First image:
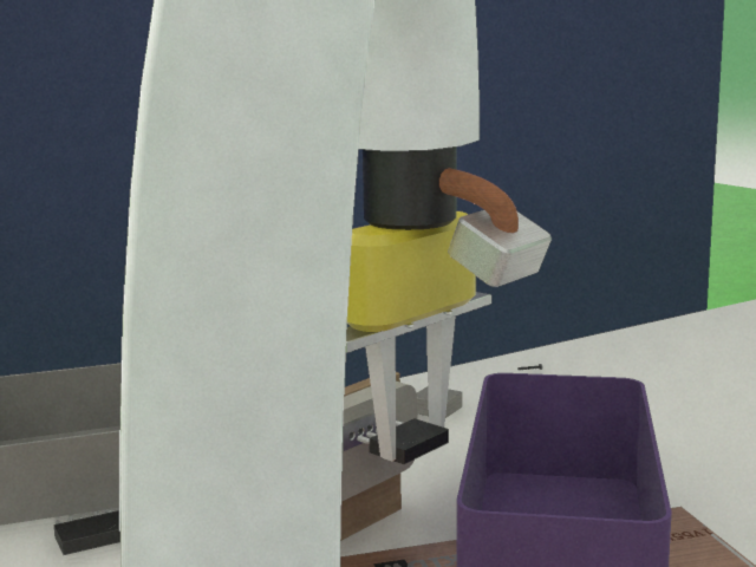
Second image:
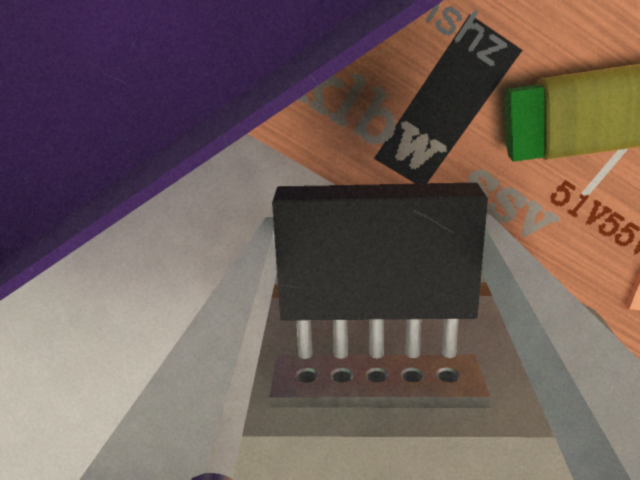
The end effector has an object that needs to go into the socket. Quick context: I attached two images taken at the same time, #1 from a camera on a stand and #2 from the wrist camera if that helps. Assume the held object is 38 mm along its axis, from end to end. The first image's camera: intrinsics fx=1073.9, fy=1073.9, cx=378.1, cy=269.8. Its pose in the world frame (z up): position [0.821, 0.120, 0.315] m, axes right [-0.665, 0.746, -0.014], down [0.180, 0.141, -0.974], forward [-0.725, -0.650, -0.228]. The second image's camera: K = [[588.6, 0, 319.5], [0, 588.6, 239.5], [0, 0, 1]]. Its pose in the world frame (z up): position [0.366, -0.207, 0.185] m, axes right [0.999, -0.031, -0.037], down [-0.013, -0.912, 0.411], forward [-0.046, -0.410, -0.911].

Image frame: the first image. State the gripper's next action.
It's lined up and straight, so guide it straight in.
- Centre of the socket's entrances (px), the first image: (370, 427)
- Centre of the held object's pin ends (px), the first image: (377, 430)
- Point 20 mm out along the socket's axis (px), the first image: (395, 435)
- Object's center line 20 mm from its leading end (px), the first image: (402, 438)
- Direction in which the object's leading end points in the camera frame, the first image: [-0.75, -0.15, 0.65]
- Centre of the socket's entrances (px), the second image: (377, 375)
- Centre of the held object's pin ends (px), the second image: (376, 354)
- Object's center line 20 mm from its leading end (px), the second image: (377, 274)
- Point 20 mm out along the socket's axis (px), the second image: (377, 298)
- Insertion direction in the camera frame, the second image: [0.03, 0.91, 0.41]
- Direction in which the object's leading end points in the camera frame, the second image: [0.03, 0.91, 0.40]
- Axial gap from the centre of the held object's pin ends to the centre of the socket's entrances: 5.6 mm
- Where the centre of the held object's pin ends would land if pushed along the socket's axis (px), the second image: (376, 374)
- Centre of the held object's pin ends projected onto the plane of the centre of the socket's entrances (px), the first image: (370, 428)
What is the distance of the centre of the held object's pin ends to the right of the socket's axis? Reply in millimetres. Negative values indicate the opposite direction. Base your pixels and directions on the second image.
-0.1
